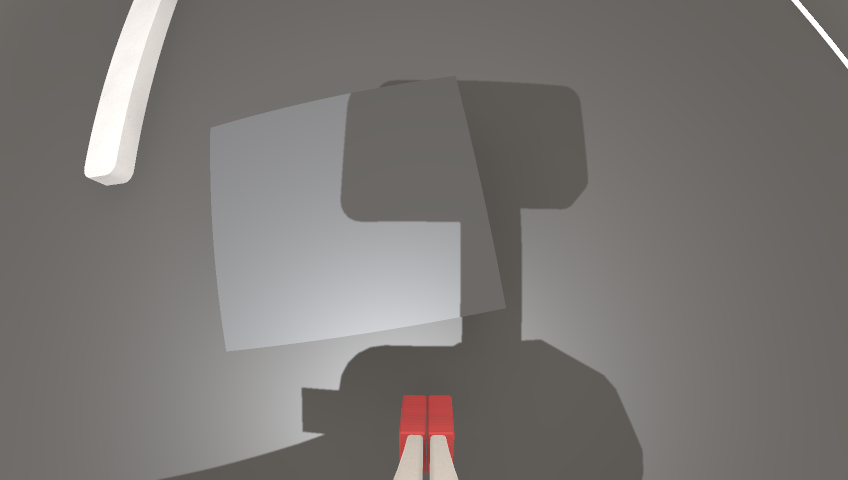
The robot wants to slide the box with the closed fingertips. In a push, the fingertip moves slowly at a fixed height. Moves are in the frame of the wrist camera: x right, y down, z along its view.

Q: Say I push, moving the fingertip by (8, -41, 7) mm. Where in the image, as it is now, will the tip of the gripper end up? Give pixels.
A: (454, 277)

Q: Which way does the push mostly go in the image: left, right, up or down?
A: up

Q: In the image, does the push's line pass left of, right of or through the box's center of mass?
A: Right of it

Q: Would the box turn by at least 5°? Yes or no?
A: Yes

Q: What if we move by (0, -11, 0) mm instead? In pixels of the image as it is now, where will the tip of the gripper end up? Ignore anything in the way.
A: (426, 381)

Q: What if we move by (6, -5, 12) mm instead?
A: (445, 384)

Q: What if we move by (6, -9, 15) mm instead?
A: (444, 371)

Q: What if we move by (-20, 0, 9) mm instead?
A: (363, 402)

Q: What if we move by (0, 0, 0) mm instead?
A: (425, 415)
